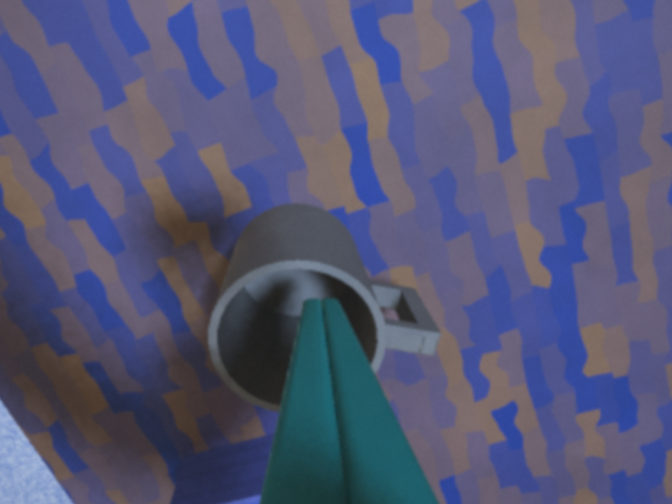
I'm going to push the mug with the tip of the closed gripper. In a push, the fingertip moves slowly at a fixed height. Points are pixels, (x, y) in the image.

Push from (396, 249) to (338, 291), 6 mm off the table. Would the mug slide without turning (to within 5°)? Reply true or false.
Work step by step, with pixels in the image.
In the image, it goes mostly left.
The center of mass is at (308, 291). Projected to the push's height, it's at (306, 268).
The push's line passes below the center of mass.
Pushing left, below the center of mass, turns it clockwise.
Answer: false
